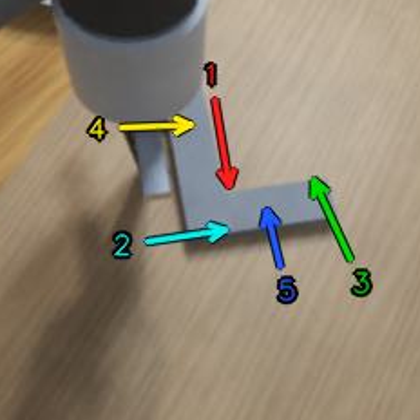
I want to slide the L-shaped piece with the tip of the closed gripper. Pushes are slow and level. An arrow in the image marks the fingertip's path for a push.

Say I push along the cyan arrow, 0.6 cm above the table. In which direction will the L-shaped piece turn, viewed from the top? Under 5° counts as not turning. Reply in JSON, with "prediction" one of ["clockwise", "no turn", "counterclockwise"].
{"prediction": "counterclockwise"}

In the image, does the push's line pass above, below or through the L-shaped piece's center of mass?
Below it

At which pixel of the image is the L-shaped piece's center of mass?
(226, 178)

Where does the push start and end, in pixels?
From (147, 241) to (225, 230)
